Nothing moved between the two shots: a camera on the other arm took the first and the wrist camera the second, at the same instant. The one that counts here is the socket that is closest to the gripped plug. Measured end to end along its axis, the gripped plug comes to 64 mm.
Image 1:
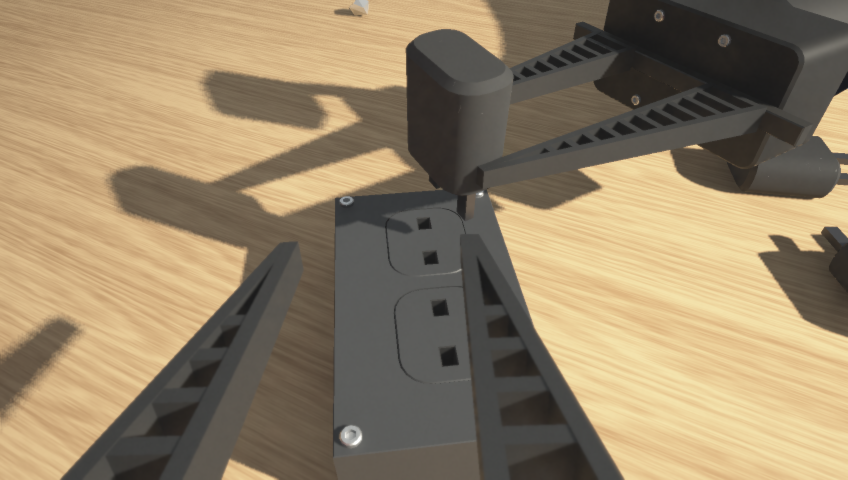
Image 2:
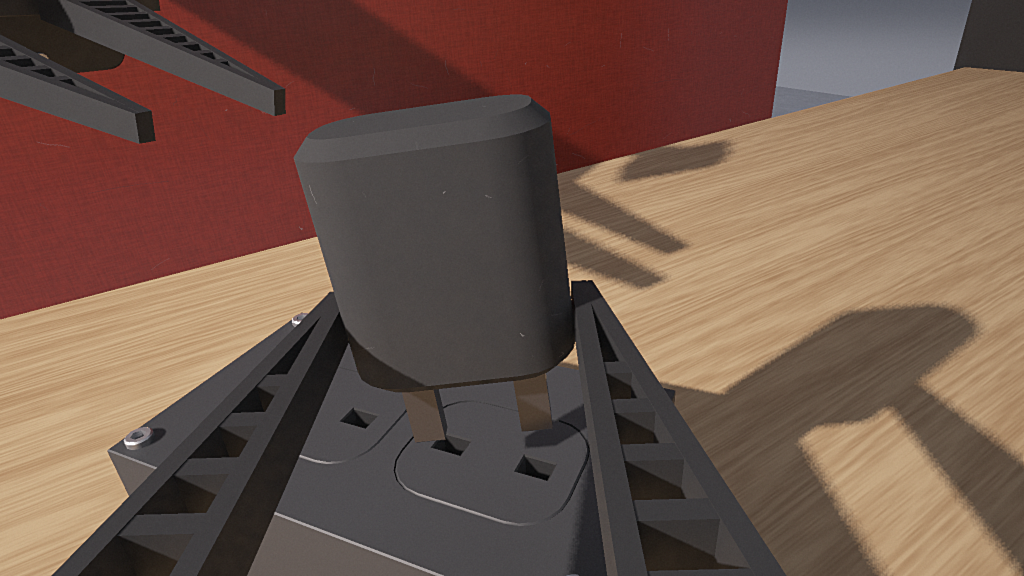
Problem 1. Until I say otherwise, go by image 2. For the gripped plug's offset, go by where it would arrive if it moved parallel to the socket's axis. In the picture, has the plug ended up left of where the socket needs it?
Yes
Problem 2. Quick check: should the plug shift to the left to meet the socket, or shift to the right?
It should shift to the right.
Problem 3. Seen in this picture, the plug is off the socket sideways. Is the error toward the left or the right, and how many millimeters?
Toward the left, 1 mm
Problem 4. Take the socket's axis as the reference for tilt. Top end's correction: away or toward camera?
toward
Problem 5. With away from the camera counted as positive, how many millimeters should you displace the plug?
11 mm
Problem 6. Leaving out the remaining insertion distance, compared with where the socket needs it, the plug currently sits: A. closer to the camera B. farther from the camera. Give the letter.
A
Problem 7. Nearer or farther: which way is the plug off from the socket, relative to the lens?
Nearer
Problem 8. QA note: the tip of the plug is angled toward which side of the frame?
Right
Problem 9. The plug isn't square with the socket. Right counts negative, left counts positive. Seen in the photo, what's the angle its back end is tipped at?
5°
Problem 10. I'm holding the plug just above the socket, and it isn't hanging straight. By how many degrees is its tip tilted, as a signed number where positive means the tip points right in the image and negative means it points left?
5°
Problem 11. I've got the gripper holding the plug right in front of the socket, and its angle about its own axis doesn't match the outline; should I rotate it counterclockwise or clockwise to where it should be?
Rotate it 23° clockwise.
